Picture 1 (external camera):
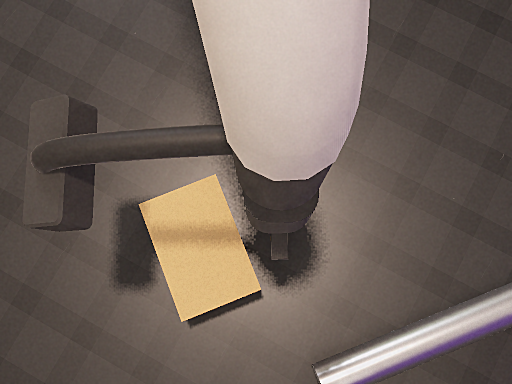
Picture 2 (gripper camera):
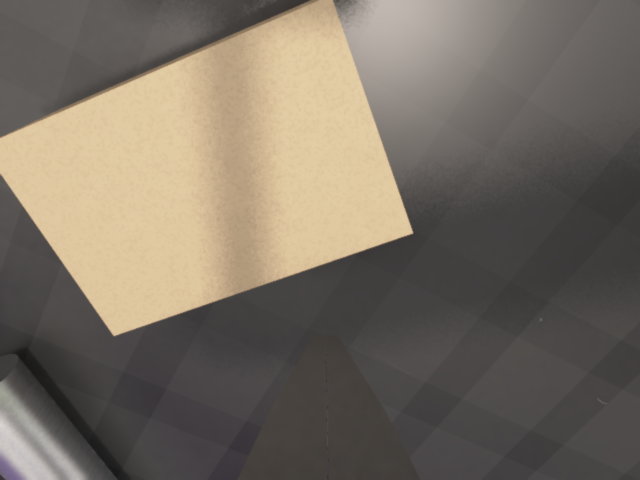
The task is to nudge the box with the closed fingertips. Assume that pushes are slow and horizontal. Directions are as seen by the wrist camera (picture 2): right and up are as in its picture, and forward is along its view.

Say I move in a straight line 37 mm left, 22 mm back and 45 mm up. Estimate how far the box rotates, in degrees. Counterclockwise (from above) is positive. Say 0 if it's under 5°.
-21

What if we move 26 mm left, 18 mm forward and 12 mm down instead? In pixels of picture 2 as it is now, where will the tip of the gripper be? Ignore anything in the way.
(254, 375)
